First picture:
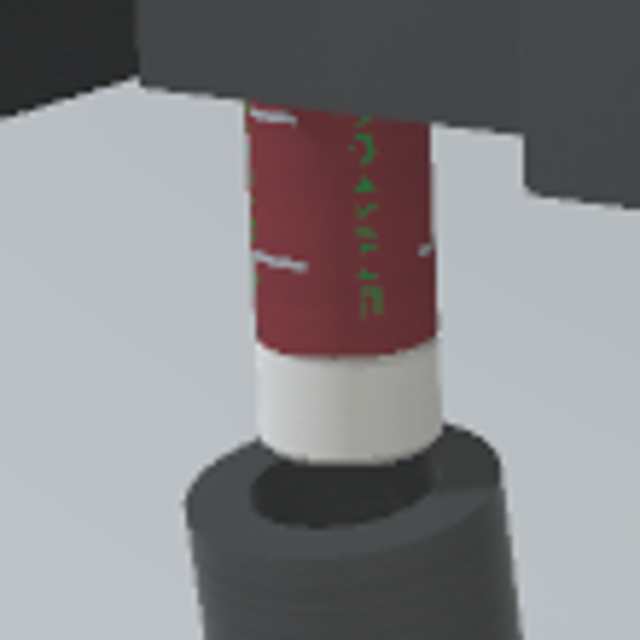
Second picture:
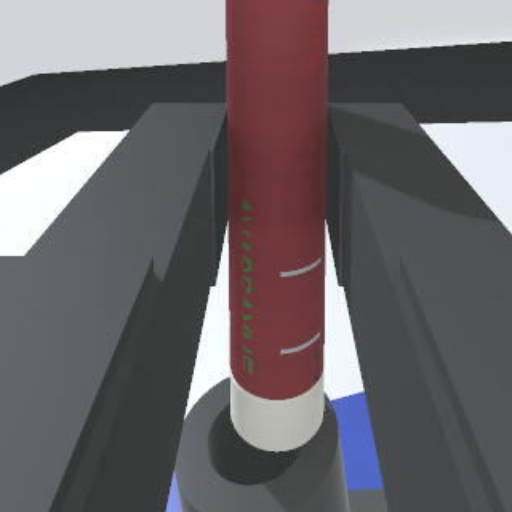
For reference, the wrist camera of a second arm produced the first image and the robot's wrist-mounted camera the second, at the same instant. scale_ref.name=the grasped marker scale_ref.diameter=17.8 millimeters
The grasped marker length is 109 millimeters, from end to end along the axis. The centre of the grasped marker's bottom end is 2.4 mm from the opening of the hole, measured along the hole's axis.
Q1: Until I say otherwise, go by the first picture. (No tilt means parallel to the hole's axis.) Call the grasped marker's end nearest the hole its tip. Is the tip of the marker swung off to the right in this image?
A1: No.
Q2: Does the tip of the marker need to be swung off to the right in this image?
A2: Yes.
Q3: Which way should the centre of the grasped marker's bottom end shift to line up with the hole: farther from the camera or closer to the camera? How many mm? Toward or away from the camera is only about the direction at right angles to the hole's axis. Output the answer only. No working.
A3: Closer, 4.3 mm
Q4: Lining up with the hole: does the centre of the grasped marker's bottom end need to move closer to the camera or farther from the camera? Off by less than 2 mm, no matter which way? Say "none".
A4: Closer
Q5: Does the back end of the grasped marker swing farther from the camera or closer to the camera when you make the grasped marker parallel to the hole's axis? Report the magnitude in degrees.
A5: Closer, 5.7 degrees
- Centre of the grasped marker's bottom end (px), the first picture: x=351, y=440
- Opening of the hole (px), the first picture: x=342, y=483
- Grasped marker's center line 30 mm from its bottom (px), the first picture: x=338, y=140
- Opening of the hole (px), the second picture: x=256, y=433
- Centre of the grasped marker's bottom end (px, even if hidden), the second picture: x=277, y=411
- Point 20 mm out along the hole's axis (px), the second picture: x=241, y=336
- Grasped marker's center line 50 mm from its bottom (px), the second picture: x=277, y=160
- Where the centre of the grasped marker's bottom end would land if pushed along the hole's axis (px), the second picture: x=278, y=422
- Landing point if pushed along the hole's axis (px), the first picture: x=355, y=462
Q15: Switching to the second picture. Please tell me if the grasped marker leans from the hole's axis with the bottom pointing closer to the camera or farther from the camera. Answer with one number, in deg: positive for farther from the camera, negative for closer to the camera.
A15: +1.2
